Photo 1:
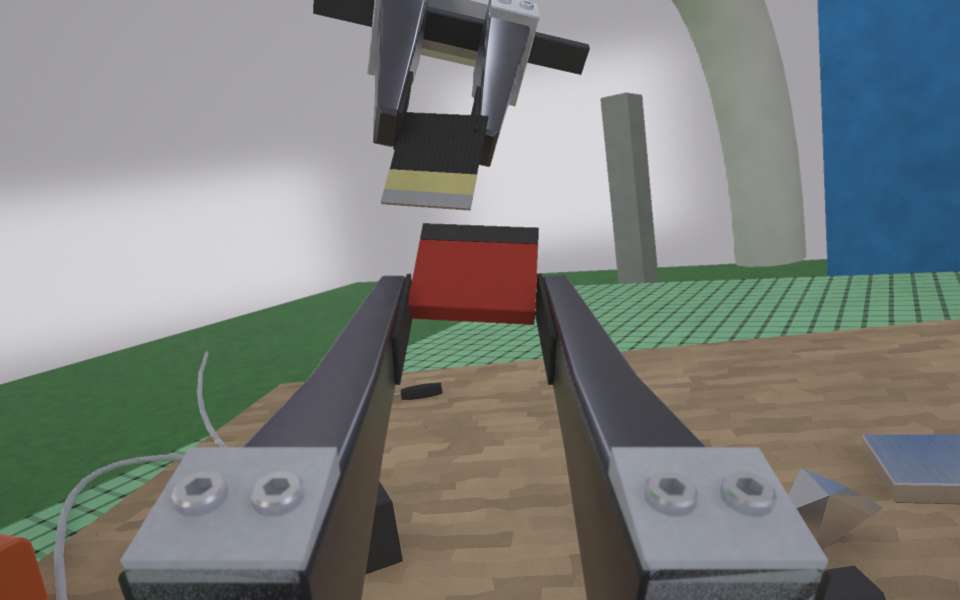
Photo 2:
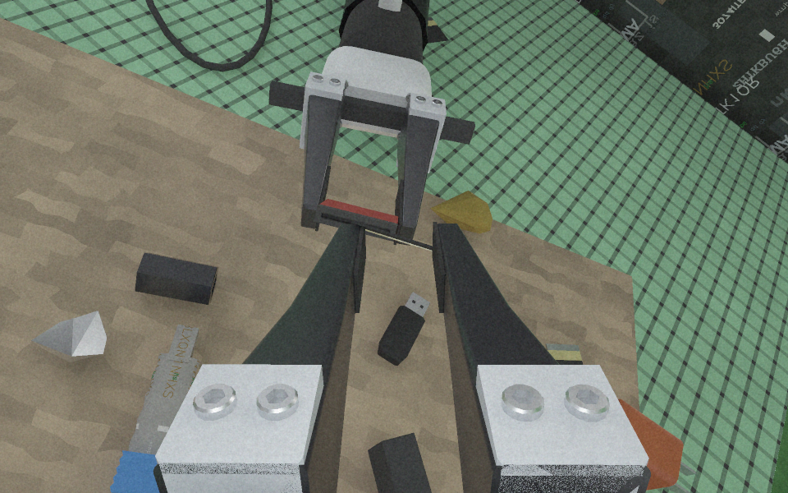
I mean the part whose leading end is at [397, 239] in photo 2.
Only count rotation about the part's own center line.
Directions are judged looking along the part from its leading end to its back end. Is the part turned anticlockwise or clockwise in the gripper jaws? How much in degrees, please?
anticlockwise, 18 degrees

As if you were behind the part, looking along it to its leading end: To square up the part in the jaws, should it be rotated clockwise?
no

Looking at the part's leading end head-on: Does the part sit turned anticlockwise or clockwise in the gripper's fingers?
anticlockwise

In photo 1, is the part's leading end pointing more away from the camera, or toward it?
toward
